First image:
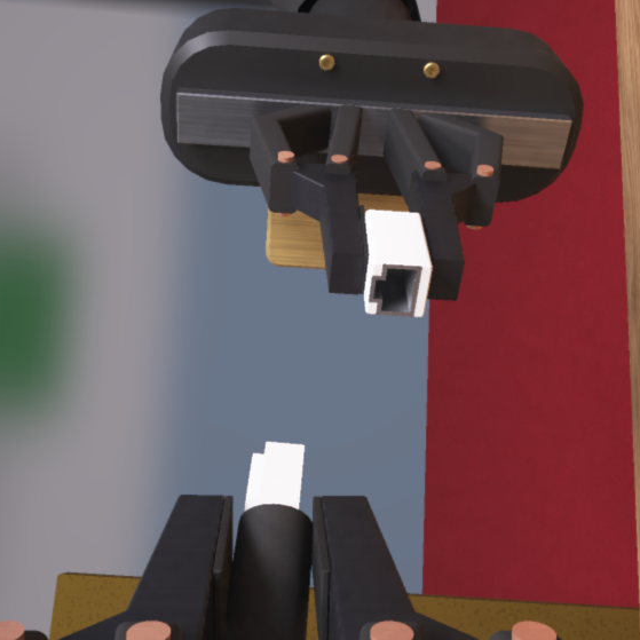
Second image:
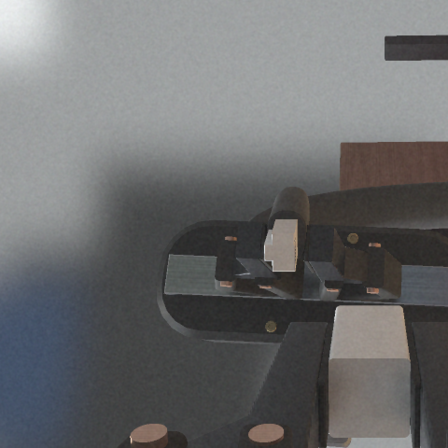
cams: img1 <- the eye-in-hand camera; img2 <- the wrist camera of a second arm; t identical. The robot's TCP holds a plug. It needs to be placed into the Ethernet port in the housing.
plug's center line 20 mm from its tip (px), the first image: [272, 561]

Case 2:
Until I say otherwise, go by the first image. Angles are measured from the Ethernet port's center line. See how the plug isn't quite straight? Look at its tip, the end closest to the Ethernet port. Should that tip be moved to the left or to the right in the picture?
Left

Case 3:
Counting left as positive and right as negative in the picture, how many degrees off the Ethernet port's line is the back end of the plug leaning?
4°
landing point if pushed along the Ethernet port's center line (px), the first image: [290, 293]
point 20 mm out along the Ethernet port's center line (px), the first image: [406, 341]
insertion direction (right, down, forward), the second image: [0.00, 0.16, -0.99]
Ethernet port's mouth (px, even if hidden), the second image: [369, 338]
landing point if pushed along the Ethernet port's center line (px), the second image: [249, 326]
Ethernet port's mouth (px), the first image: [398, 290]

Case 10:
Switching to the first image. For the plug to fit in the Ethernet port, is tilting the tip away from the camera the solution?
Yes

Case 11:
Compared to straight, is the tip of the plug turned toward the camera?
Yes
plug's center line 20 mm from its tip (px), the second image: [287, 232]
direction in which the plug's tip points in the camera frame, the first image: [0.06, -0.60, 0.79]
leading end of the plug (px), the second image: [283, 252]
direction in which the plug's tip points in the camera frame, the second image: [0.05, 0.22, -0.97]
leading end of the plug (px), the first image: [283, 465]

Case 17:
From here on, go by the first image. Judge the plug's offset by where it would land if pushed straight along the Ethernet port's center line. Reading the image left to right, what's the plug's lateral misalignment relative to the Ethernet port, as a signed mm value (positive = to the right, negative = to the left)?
-25.1 mm

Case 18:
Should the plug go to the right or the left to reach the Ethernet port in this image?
The right

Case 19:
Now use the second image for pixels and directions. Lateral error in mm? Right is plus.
-25.0 mm

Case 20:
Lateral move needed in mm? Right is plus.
25.0 mm
